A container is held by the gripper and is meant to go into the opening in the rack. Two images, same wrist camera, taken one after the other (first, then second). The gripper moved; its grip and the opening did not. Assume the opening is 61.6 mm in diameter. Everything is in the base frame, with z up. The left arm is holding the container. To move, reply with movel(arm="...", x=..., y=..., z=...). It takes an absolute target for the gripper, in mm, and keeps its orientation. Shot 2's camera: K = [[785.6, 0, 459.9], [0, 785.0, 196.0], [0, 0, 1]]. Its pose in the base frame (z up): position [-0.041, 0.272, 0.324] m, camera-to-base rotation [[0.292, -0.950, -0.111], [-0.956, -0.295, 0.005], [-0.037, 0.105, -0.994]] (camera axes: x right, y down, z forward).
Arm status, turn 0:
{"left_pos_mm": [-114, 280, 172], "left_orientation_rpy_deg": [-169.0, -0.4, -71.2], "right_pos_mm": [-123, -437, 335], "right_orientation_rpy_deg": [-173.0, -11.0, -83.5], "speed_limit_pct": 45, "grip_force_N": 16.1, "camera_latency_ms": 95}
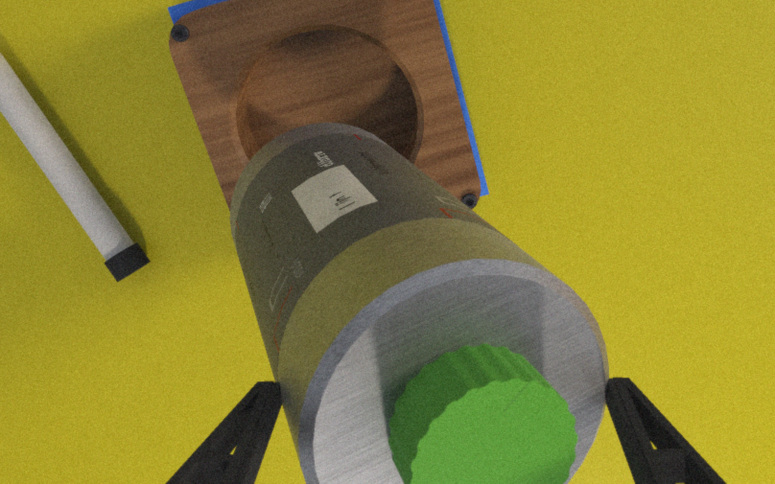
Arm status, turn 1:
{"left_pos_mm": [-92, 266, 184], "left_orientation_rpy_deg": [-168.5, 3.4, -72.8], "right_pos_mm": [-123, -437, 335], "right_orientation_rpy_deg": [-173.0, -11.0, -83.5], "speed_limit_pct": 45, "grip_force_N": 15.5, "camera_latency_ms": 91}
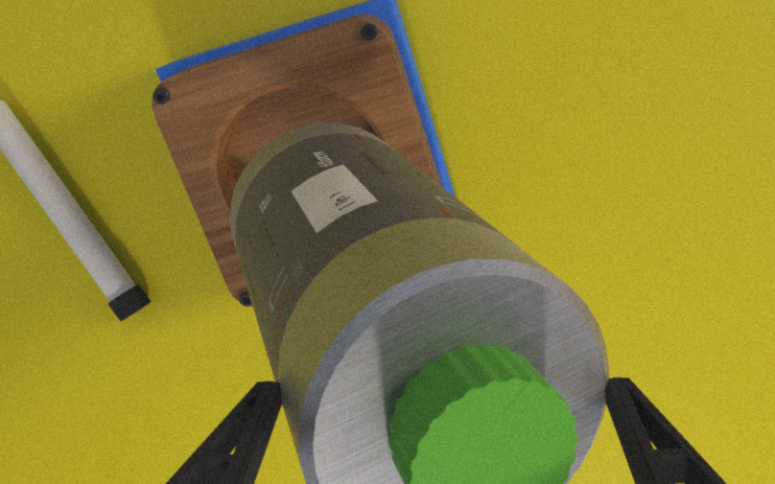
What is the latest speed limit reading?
45%

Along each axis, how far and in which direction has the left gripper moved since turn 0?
[22, -14, 12]

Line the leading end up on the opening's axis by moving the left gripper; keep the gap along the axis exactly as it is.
movel(arm="left", x=-96, y=280, z=185)
